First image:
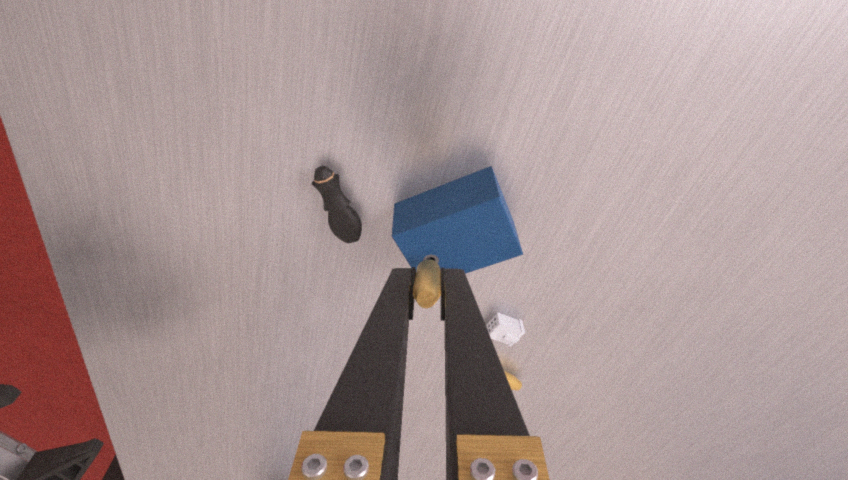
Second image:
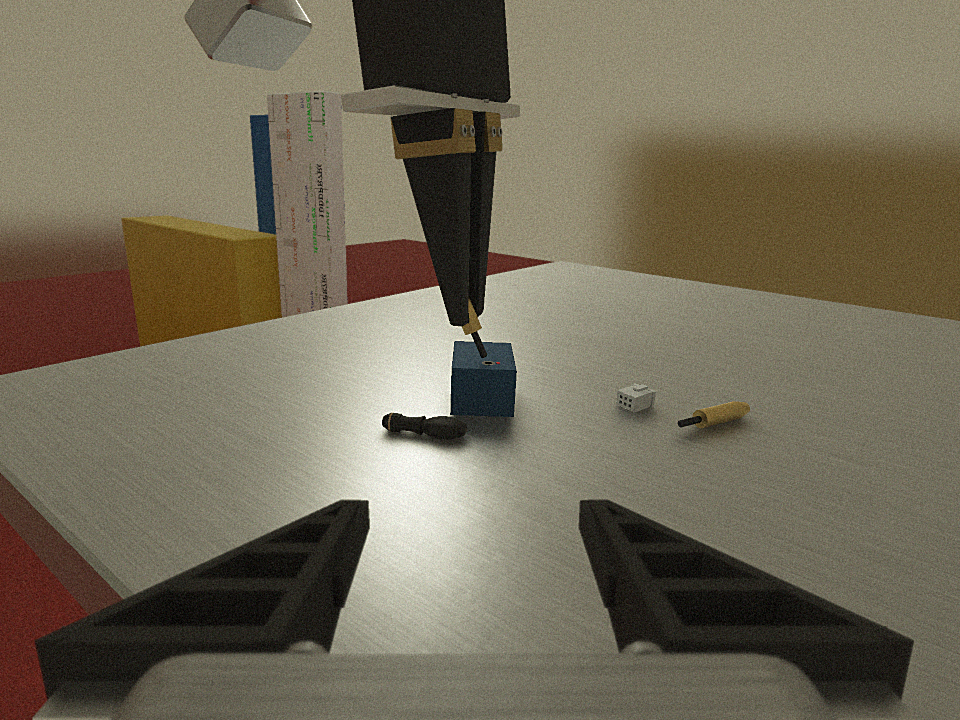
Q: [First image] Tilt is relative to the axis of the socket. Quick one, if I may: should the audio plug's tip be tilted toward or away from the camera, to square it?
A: Toward
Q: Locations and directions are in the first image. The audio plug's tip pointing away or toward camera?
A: away
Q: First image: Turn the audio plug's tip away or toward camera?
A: toward
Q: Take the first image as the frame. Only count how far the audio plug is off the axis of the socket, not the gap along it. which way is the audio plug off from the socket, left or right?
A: left
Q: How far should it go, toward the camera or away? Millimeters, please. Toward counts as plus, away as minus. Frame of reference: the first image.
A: -1.9 mm
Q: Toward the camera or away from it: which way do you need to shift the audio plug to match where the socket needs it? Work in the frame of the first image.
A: Away
